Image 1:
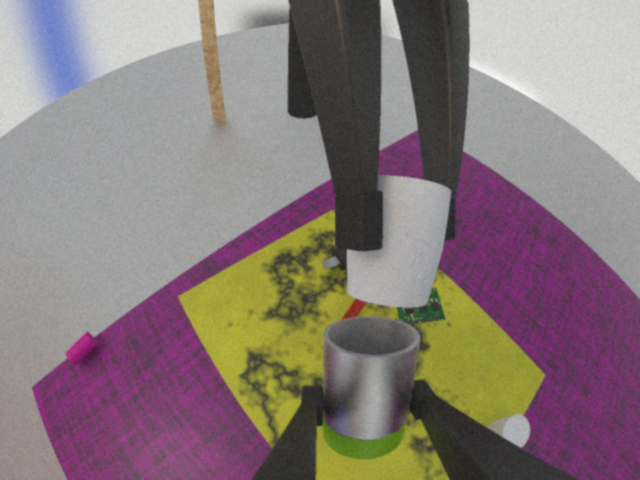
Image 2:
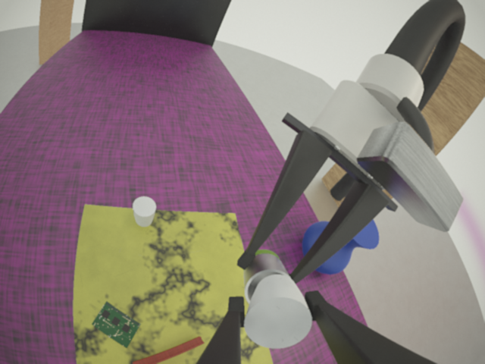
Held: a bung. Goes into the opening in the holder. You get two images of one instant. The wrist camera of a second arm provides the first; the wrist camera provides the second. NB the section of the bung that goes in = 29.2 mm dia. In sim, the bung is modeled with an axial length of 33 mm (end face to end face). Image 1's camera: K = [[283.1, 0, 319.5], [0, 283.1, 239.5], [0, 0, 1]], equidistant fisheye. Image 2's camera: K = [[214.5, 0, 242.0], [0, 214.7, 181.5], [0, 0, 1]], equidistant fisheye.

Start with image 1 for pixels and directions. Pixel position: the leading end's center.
[387, 296]
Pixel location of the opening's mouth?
[371, 334]
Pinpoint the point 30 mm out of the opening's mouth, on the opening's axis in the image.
[375, 246]
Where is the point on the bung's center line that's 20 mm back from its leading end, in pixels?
[396, 231]
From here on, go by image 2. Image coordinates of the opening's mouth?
[269, 291]
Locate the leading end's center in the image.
[276, 292]
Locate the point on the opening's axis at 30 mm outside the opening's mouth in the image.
[277, 315]
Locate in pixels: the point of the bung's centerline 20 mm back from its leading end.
[277, 310]
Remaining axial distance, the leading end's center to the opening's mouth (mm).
15.6 mm
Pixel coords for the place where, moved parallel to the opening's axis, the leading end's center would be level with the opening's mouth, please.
[272, 282]
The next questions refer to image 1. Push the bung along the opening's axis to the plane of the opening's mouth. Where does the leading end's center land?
[384, 342]
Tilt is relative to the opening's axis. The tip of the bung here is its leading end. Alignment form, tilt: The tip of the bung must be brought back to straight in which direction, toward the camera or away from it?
The tip must be brought back 6° away from the camera.
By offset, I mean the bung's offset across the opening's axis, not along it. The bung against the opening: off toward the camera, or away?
toward the camera
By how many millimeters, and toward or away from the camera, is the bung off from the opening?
6.0 mm toward the camera.
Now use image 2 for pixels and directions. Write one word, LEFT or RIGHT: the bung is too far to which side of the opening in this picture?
RIGHT
